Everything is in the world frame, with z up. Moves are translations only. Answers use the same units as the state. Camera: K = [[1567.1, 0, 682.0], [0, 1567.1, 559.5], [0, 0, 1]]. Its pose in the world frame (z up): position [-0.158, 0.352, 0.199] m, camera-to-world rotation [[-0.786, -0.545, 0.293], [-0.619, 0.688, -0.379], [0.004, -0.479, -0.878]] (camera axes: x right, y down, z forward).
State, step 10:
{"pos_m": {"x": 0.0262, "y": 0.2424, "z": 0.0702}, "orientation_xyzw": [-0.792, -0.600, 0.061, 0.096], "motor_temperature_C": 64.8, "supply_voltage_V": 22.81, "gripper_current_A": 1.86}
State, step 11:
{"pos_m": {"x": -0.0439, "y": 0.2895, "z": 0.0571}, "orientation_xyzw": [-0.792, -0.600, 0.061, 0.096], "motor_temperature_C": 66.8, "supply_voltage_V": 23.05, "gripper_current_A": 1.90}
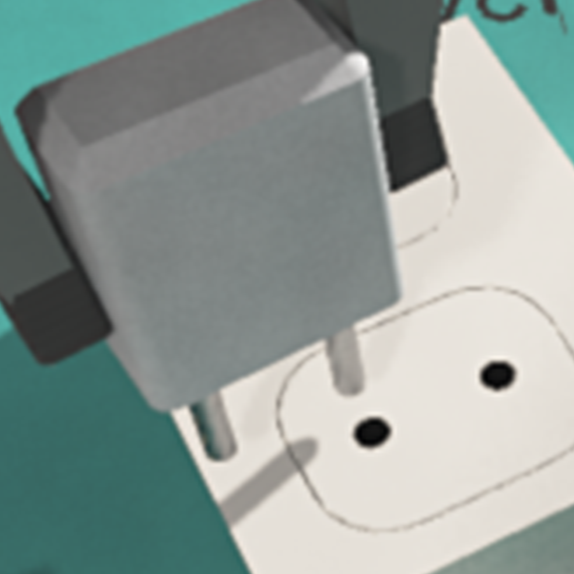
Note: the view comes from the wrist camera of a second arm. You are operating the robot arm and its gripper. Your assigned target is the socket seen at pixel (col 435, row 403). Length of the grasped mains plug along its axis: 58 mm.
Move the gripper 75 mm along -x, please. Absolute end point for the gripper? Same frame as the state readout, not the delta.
{"x": -0.1189, "y": 0.2895, "z": 0.0571}
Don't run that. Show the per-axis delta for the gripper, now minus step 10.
{"x": -0.0701, "y": 0.0471, "z": -0.0131}
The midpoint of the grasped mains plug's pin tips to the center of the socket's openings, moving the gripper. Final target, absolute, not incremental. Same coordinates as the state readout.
{"x": -0.0548, "y": 0.2735, "z": 0.0521}
